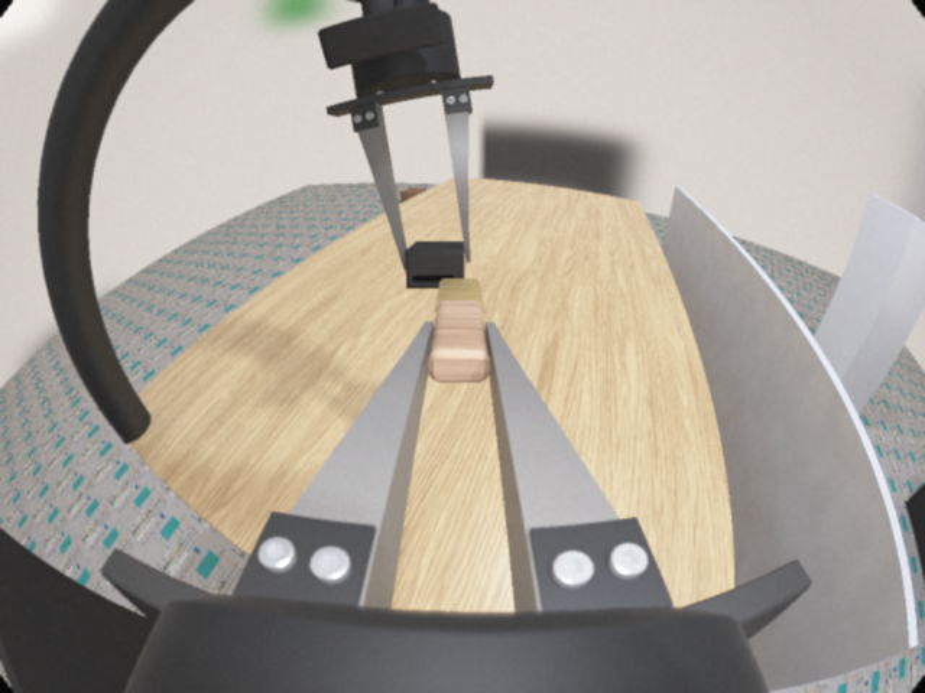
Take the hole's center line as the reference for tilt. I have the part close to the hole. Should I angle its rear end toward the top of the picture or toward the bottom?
Top
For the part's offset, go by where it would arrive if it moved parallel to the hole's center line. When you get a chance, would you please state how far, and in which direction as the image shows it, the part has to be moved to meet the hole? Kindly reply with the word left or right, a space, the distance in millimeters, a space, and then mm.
left 18.0 mm
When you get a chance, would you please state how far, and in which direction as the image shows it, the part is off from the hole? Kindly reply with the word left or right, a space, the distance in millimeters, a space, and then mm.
right 18.0 mm
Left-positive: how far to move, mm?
18.0 mm
